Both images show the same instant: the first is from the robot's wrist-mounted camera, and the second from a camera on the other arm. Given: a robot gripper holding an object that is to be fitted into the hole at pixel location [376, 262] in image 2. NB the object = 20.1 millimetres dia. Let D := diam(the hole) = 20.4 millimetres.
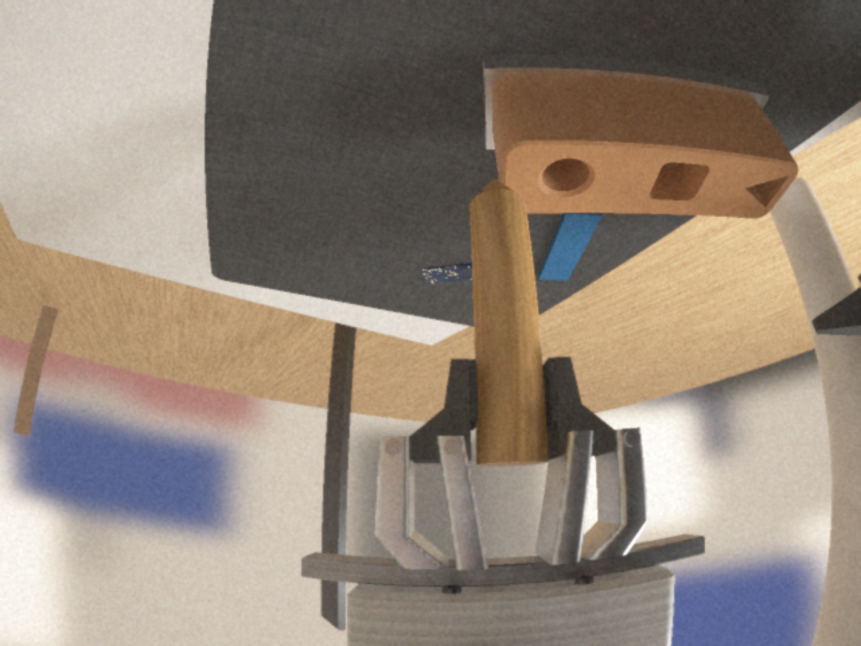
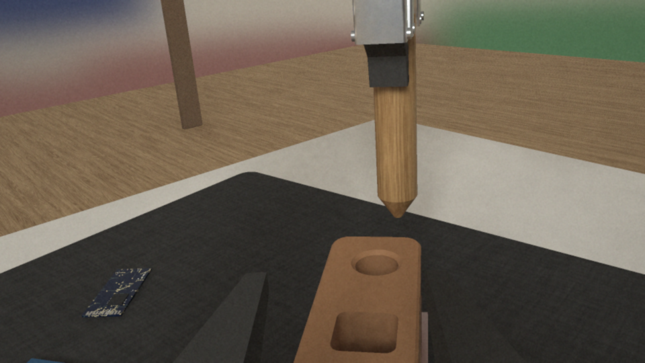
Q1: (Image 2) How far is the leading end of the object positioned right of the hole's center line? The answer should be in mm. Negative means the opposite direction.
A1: 11.2
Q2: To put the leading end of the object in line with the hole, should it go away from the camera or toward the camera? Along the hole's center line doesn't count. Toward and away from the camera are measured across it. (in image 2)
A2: toward
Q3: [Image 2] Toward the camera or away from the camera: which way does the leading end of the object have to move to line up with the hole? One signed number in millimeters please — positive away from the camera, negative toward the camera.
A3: -29.9
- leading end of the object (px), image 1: (495, 182)
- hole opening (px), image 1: (566, 178)
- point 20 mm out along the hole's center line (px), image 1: (575, 217)
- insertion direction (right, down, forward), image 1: [0.01, -0.92, 0.39]
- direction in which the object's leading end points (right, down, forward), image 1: [0.02, -0.92, 0.39]
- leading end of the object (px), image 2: (397, 216)
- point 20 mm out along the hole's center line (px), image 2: (374, 224)
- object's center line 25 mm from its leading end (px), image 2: (396, 170)
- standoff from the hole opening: 9.4 mm
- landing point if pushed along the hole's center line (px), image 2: (398, 232)
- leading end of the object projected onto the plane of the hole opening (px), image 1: (493, 165)
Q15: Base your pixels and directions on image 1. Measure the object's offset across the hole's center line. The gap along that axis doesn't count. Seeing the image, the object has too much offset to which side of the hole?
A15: The left
